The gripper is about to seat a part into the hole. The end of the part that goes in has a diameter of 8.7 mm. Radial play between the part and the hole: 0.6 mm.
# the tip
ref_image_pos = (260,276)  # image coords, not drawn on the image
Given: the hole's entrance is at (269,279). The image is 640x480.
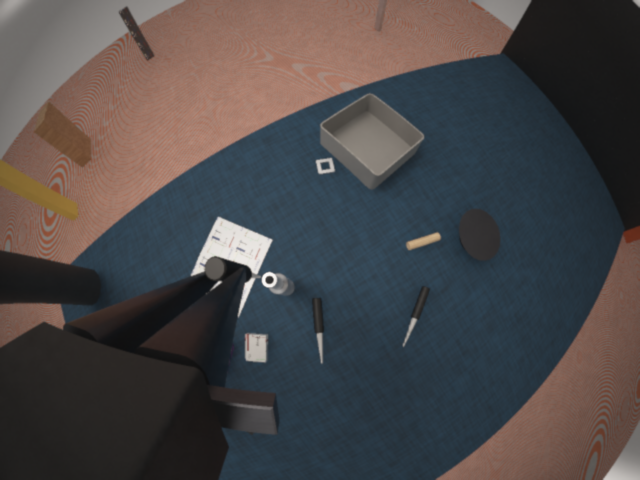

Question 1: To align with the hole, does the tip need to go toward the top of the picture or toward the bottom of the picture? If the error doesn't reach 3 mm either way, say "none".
none
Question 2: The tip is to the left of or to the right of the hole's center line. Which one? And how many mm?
left, 5.1 mm
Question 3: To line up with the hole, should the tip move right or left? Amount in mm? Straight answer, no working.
right, 5.1 mm
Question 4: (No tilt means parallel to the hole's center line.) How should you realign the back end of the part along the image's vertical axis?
Tilt it up
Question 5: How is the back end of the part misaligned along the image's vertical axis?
Tilted down
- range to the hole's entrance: 26.7 cm
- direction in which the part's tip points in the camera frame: [0.04, 0.19, 0.98]
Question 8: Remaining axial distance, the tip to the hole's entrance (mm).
Unclear when looking along the axis: roughly 13 to 40 mm. A look from the side would settle it.
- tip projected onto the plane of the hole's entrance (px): (264,278)
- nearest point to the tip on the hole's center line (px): (265,278)
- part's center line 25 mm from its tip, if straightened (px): (253,274)
